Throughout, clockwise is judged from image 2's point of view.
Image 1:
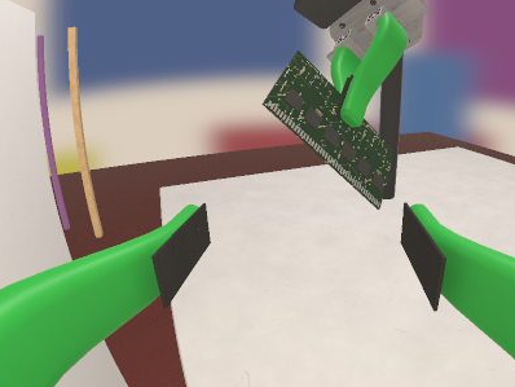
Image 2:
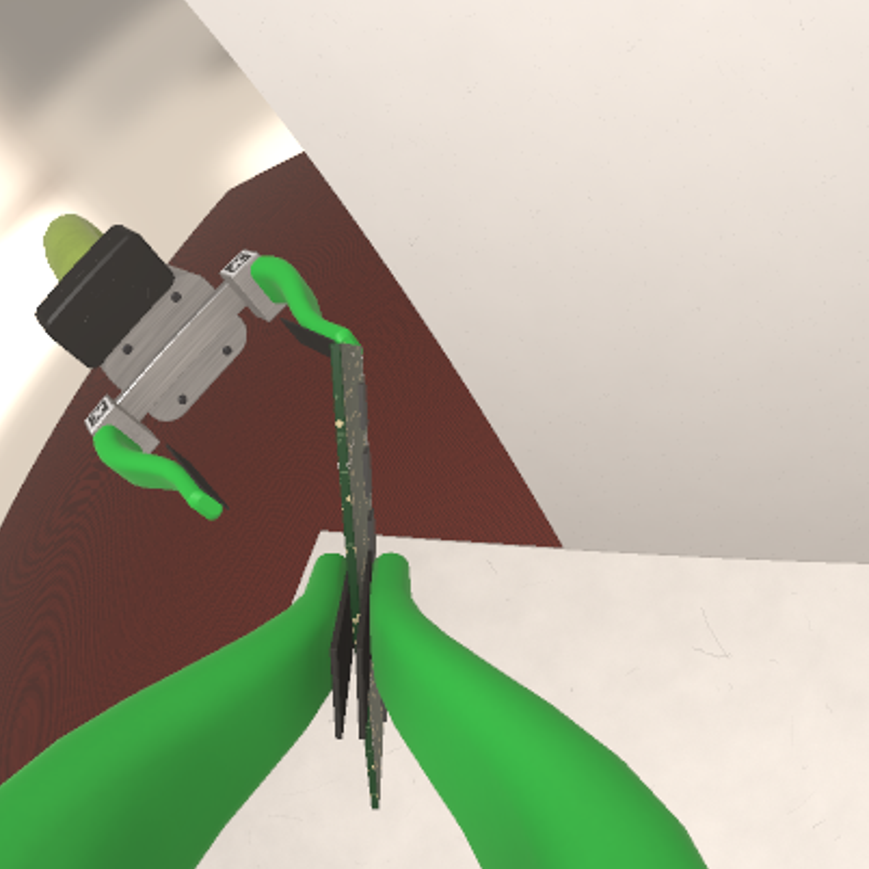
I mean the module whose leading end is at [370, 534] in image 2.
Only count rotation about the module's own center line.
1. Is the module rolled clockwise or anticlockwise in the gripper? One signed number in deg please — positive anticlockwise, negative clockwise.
2.8

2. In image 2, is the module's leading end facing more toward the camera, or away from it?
away

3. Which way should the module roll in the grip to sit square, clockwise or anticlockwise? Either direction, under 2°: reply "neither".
clockwise
